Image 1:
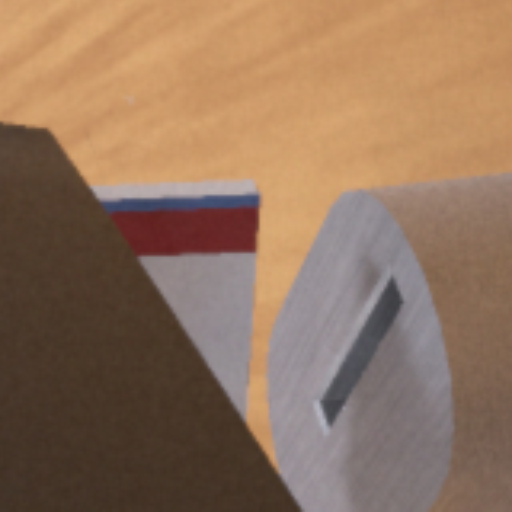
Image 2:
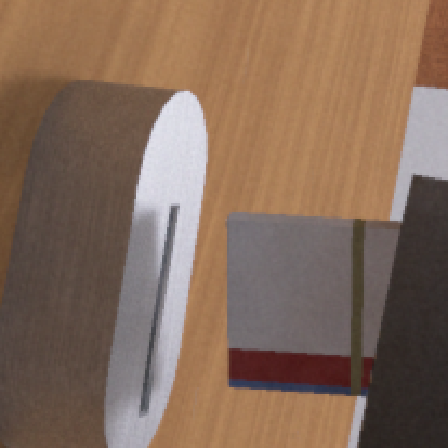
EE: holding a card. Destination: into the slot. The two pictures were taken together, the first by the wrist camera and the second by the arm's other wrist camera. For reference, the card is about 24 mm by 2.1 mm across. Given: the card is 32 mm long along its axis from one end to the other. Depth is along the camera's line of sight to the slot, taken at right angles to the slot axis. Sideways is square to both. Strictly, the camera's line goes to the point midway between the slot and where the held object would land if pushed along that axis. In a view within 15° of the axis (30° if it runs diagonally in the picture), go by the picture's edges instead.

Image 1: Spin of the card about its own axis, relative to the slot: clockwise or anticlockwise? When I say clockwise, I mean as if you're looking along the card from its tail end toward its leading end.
Anticlockwise
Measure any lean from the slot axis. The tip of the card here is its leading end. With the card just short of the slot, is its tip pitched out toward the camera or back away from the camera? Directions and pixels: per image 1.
Out toward the camera
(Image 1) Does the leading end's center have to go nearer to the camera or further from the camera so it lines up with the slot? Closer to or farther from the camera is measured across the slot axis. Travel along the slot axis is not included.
Nearer
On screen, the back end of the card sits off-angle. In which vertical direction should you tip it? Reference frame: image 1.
Down
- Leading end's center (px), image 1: (250, 305)
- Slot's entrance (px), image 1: (355, 354)
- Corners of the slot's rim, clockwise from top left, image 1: (389, 271), (400, 300), (324, 430), (315, 402)
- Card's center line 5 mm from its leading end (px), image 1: (194, 308)
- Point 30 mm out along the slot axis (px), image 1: (13, 398)
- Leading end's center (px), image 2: (228, 300)
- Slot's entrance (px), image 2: (159, 308)
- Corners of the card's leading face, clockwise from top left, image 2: (229, 211), (231, 377), (227, 387), (226, 219)
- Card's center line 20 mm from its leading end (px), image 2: (382, 310)
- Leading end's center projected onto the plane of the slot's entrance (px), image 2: (177, 293)
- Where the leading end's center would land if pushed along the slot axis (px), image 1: (327, 296)
